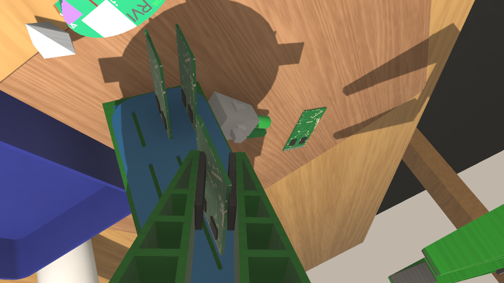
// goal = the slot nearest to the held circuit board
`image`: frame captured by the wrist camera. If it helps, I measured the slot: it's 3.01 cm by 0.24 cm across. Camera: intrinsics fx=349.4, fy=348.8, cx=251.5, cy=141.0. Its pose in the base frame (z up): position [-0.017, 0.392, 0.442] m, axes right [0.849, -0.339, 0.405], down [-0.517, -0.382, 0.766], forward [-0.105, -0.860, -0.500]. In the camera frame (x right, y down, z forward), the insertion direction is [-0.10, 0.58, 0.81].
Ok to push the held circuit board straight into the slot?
Yes. It's lined up and straight, so push it straight in.
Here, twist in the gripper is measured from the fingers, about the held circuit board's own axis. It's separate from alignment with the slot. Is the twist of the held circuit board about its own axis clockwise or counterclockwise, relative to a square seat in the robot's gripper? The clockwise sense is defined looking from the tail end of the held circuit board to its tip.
Counterclockwise
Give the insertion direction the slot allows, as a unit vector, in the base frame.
[-0.47, -0.88, 0.00]
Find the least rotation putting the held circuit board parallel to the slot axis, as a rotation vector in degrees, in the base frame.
[0, 0, 0]
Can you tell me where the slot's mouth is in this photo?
(210, 242)
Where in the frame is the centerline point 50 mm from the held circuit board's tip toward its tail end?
(212, 174)
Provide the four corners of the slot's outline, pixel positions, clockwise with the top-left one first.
(199, 218), (203, 216), (223, 268), (218, 270)
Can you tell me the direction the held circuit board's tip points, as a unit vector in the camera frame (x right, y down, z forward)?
[-0.10, 0.58, 0.81]
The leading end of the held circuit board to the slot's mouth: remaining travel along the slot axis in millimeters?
21.8 mm
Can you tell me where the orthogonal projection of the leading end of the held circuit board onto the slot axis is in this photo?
(211, 226)
